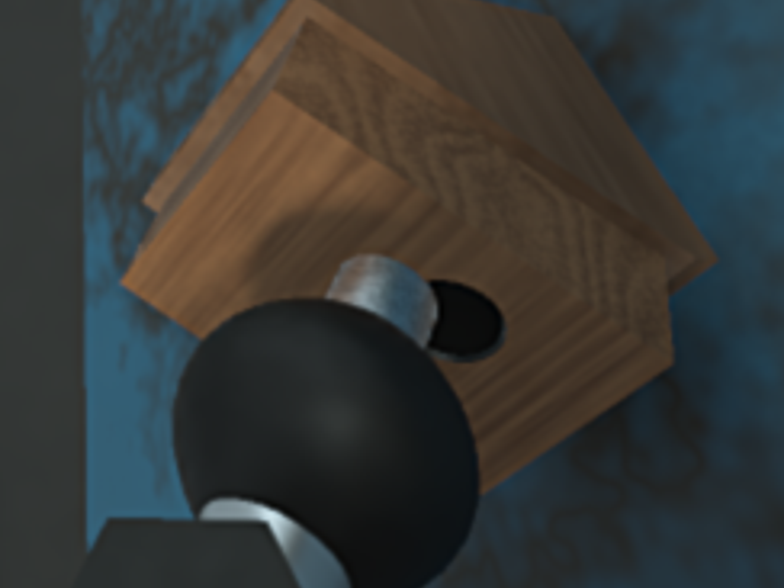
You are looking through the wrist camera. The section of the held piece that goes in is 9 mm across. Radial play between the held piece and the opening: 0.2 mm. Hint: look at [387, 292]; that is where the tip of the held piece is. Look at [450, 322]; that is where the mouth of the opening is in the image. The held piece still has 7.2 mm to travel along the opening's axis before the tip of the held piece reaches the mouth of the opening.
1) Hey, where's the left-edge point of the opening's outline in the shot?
[400, 308]
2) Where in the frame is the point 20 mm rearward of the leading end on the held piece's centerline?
[301, 490]
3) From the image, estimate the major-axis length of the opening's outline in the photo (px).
104 px
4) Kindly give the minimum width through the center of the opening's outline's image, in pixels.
72 px
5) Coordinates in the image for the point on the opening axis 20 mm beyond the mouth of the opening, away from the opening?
[422, 505]
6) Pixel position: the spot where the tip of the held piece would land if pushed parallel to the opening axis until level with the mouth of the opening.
[399, 237]
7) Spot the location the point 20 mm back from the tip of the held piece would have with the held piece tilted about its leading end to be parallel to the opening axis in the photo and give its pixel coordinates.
[341, 489]
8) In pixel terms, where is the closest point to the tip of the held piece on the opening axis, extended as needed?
[441, 380]
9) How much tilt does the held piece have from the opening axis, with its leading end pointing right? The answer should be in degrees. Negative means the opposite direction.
8
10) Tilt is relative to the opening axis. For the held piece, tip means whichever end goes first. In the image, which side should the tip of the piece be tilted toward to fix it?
Left
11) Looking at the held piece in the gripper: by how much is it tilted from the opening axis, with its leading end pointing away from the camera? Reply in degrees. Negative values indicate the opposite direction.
-6
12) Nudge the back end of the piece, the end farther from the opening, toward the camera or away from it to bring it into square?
Toward the camera
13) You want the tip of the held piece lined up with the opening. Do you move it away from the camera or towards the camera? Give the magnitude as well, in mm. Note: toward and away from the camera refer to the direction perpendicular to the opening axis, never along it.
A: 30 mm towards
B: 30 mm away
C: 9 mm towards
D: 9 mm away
D
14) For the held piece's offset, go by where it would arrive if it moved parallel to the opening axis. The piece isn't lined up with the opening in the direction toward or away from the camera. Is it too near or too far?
Too near
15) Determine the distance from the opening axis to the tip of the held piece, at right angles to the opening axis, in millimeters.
10 mm
